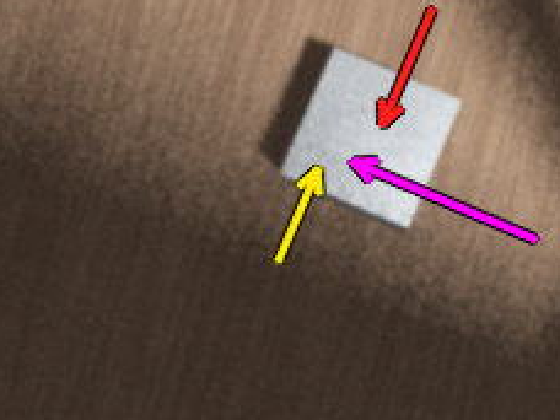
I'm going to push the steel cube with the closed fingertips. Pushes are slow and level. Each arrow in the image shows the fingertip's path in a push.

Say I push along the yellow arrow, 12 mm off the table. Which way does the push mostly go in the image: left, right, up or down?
up

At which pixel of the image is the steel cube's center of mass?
(371, 146)

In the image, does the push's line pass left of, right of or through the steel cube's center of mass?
Left of it

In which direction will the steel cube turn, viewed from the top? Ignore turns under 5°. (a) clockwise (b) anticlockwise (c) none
a
